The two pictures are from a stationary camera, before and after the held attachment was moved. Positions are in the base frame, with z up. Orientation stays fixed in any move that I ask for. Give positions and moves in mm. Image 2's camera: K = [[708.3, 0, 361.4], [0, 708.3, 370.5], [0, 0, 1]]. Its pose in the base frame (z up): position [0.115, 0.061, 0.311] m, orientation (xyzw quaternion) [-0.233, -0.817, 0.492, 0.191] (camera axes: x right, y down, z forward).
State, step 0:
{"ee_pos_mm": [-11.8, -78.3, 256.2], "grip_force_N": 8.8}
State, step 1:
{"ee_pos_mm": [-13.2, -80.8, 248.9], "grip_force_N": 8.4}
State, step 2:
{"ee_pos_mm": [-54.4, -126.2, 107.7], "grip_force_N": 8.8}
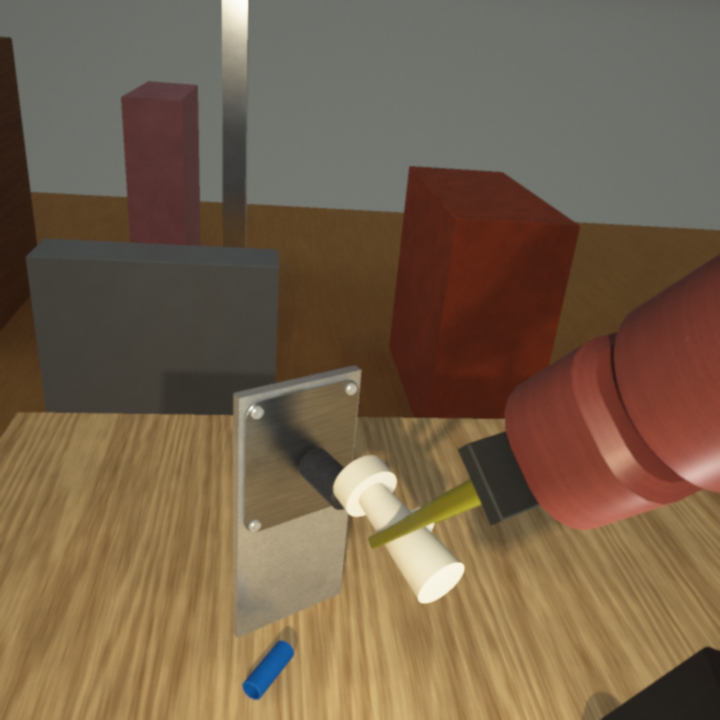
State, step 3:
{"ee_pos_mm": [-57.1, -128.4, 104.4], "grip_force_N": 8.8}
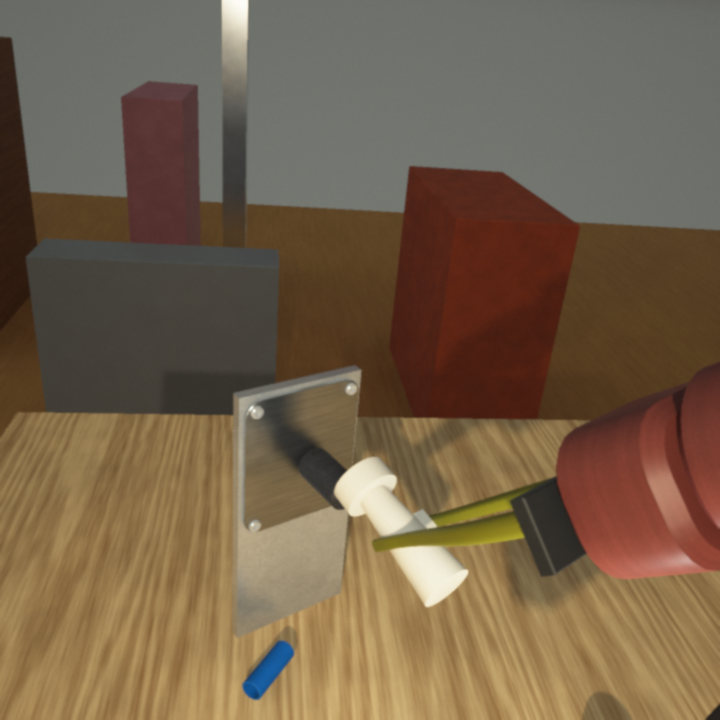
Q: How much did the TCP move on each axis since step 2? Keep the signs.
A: [-2.7, -2.2, -3.3]
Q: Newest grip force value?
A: 8.8 N
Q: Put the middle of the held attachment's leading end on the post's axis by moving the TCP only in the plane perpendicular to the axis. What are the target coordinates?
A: [-57.1, -128.4, 89.4]
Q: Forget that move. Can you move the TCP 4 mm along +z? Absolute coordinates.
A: [-57.1, -128.4, 108.4]
